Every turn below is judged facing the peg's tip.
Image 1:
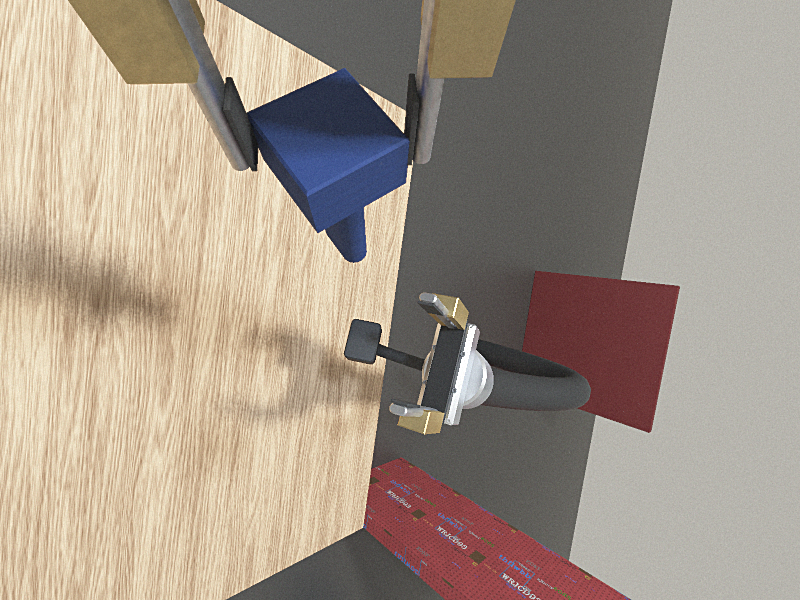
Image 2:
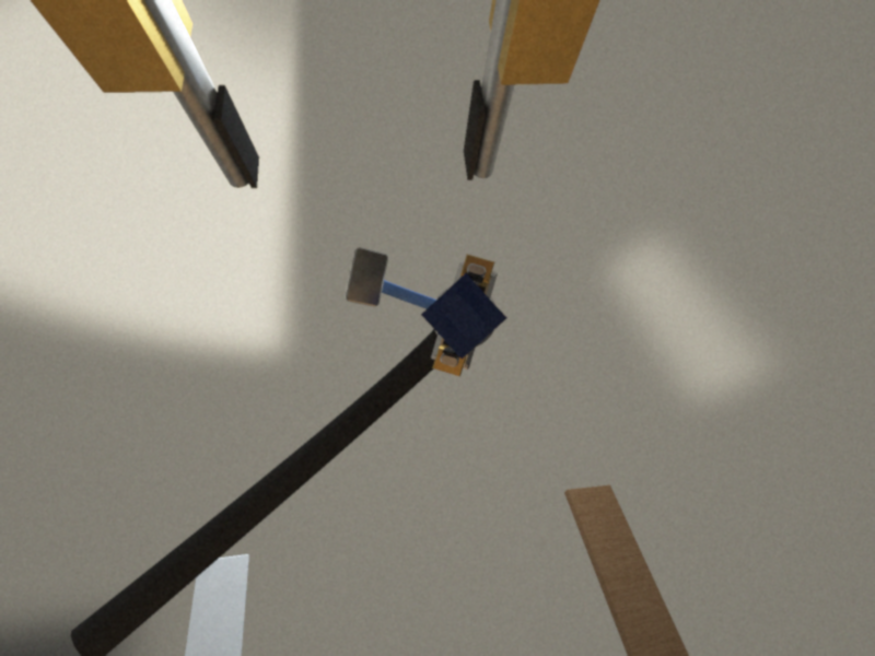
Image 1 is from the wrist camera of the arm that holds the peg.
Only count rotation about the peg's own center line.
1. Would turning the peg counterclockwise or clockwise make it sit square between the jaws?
Counterclockwise
